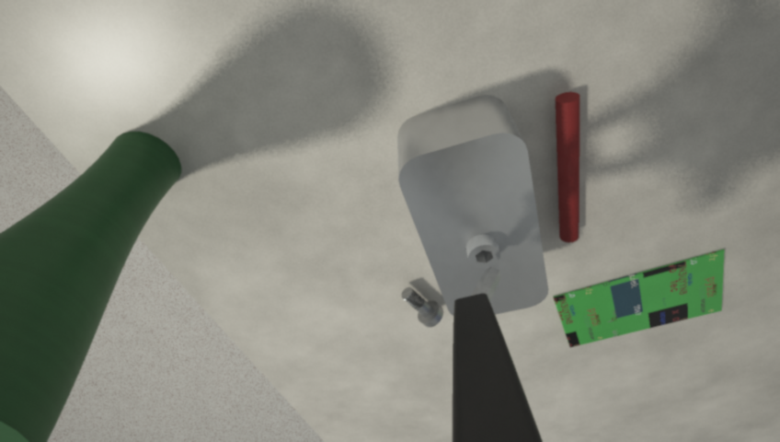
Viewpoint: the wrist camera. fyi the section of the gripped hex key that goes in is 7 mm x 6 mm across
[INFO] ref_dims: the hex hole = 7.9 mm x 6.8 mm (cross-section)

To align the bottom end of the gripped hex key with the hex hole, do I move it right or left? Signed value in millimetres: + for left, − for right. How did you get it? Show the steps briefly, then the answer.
Tip at [493, 273], hex hole at [484, 256]
Gap along the axis ≈ 8.3 mm
Pushed straight in, it lands at [489, 259]
Its miss has a component of 4.4 px right
Scale that way ≈ 2.44 px/mm
Offset = 4.4 / 2.44 = 1.8 mm
Answer: +1.8
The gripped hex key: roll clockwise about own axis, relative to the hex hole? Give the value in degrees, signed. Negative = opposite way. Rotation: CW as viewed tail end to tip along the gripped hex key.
-1
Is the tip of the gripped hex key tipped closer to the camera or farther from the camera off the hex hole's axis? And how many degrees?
farther, 22 degrees
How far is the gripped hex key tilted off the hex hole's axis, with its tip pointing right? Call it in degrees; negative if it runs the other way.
+21
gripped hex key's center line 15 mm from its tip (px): [483, 292]
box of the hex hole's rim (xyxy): [475, 250, 493, 262]
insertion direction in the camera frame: [0.00, -0.63, 0.78]
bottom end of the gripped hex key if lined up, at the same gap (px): [487, 271]
